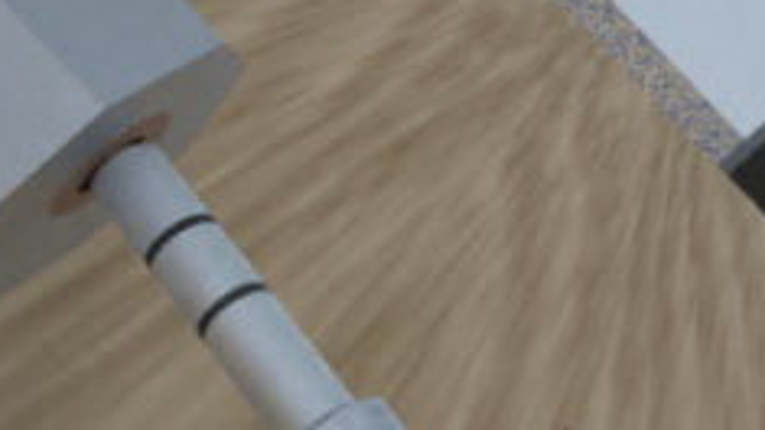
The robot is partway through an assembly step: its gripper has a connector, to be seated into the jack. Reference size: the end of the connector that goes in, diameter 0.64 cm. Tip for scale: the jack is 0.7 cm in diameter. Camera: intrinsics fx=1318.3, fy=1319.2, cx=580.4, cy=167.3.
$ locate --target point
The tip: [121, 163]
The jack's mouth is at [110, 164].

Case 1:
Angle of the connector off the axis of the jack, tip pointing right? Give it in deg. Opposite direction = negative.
+6
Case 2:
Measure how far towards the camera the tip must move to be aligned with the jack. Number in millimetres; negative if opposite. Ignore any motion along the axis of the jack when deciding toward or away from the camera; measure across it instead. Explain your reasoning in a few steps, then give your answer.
Tip at [121, 163], jack at [110, 164]
Gap along the axis ≈ 0.9 mm
Pushed straight in, it lands at [114, 155]
Its miss has a component of 4.5 px towards the camera
Scale that way ≈ 2.66 px/mm
Offset = 4.5 / 2.66 = 1.7 mm
=> -1.7
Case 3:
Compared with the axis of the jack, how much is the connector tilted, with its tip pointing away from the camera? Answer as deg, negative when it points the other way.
+19
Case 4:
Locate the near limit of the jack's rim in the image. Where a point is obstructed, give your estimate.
[104, 157]
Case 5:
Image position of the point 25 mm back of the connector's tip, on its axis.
[293, 390]
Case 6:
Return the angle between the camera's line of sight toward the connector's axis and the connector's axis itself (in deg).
59 degrees
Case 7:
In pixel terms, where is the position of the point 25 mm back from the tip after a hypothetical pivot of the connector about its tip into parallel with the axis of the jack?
[330, 381]
